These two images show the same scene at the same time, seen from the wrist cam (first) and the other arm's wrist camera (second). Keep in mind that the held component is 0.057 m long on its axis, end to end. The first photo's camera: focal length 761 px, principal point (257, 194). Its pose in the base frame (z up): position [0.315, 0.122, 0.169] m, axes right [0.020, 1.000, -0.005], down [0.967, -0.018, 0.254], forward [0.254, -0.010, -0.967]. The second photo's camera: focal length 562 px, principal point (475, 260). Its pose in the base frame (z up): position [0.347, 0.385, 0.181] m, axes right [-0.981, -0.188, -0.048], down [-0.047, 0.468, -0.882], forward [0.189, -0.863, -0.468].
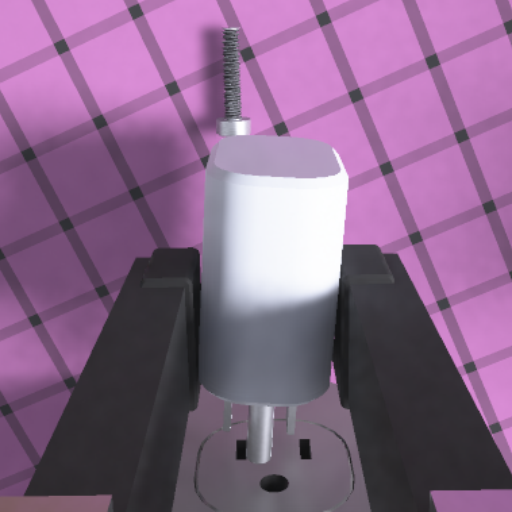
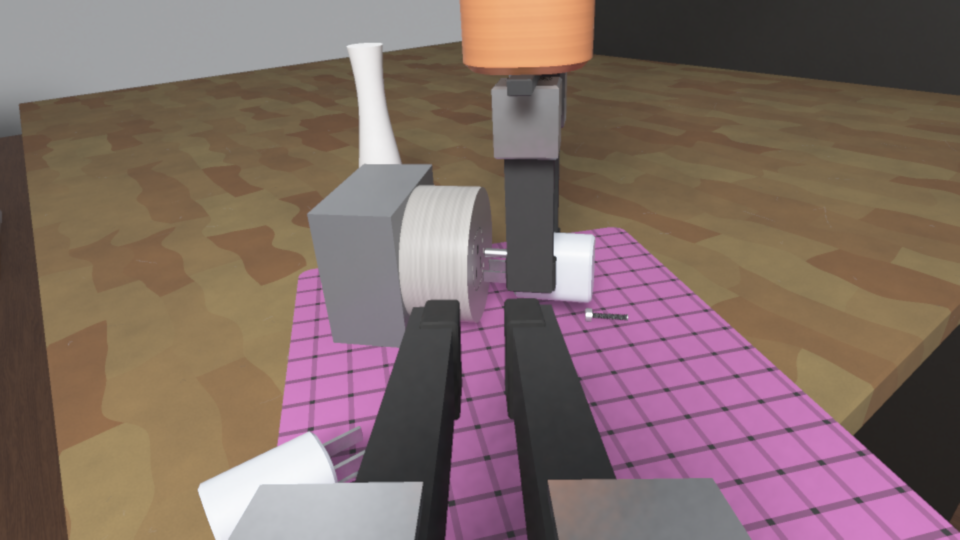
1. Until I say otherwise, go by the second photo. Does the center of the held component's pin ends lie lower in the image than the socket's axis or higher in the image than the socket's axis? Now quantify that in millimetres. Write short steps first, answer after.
Leading end at (485, 261), socket at (478, 259)
Gap along the axis ≈ 3.5 mm
Pushed straight in, it lands at (479, 261)
Its miss has a component of 2.4 px down in the image
Scale that way ≈ 1.84 px/mm
Offset = 2.4 / 1.84 = 1.3 mm
=> Lower, 1.3 mm
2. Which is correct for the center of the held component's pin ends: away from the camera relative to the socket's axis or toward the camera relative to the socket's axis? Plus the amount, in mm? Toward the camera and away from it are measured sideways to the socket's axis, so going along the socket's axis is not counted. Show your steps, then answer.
The second photo: leading end at (485, 261), socket at (478, 259)
The first photo: leading end at (258, 439), socket at (273, 464)
Let g be the gap along the axis, d the offset away from the second photo's camera, and s the offset downward in the second photo
s ≈ 1.3 mm
In the second photo it looks 4.1 mm out along the axis: 0.98 g + 0.18 d = 4.1
In the first photo it looks -2.9 mm across the axis (right is positive): -0.88 d + 0.47 s = -2.9
Solving: g = 3.5 mm, d = 4.0 mm
=> Away, 4.0 mm
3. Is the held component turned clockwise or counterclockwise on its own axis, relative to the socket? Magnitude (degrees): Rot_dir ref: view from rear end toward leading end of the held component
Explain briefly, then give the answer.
Across its leading end, its midline runs from (484, 248) to (486, 275)
Matched to the socket, that would run from (484, 248) to (486, 275)
So it's rolled about 0°
=> 0°
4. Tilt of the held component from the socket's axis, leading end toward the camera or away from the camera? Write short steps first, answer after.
If it were straight, the held component would be seen about 80° from end-on
It's seen about 76° from end-on
Its rear end leans 80 - 76 = 4° toward the camera, so its leading end points away from the camera
=> Away
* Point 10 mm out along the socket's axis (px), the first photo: (273, 418)
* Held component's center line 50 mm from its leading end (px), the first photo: (274, 195)
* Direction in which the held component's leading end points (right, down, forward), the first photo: [-0.05, 0.96, 0.27]
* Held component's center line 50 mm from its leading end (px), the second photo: (578, 268)
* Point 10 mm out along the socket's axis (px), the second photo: (496, 260)
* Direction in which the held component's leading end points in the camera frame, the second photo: [-0.96, -0.06, 0.26]
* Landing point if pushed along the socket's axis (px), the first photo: (258, 455)
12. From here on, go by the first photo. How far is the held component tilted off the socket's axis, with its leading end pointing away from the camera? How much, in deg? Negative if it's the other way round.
1
